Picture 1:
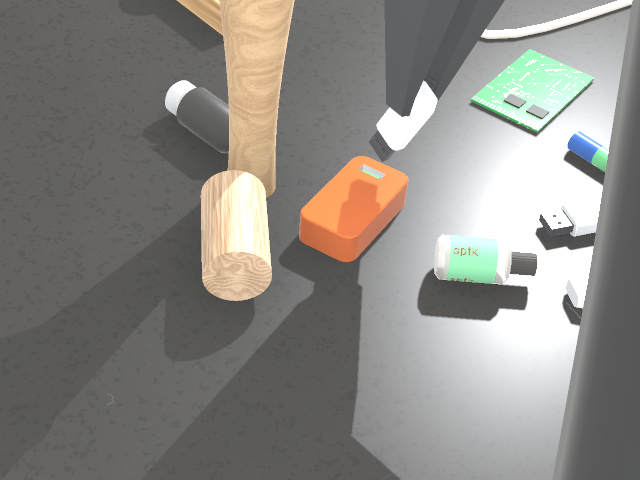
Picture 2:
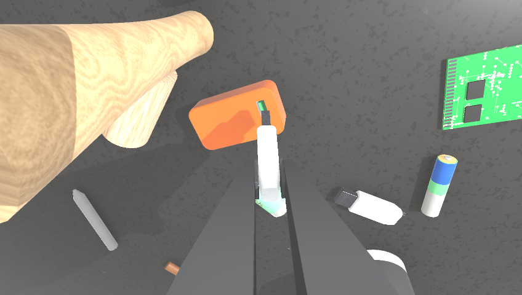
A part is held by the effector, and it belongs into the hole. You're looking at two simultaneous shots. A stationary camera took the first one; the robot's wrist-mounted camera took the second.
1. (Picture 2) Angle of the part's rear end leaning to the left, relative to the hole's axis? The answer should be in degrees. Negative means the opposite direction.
-16

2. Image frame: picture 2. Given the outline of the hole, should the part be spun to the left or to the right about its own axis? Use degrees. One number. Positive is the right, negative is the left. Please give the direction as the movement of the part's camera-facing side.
-19

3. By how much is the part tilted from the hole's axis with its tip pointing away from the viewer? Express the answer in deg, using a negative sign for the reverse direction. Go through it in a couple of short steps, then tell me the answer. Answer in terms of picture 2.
Tip at [265, 118]
30 mm back along its center line: [268, 164]
If it were straight, that would be at [256, 146]
The difference has a component of 17.1 px away from the viewer
At about 1.83 px/mm, that's 17.1 / 1.83 = 9.3 mm
Its rear end leans asin(9.3 / 30) = 18° that way, so its tip points toward the viewer
Answer: -18
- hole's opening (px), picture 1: [372, 171]
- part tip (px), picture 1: [378, 150]
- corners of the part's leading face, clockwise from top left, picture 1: [368, 141], [374, 139], [388, 159], [381, 162]
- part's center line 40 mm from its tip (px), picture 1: [419, 99]
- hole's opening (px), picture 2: [263, 110]
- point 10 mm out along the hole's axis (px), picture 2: [260, 117]
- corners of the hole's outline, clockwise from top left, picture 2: [255, 101], [263, 99], [270, 118], [262, 120]
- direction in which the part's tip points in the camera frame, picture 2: [-0.03, -0.80, 0.60]
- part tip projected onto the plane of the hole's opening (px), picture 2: [268, 110]
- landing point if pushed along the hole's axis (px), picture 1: [376, 169]

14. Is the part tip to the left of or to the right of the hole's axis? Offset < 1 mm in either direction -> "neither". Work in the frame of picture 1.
right

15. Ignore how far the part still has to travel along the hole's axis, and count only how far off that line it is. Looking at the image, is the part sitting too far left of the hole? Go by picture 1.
No

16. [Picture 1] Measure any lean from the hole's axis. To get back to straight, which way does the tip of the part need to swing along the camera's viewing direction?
Toward the camera

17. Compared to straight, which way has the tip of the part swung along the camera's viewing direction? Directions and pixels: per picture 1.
Away from the camera
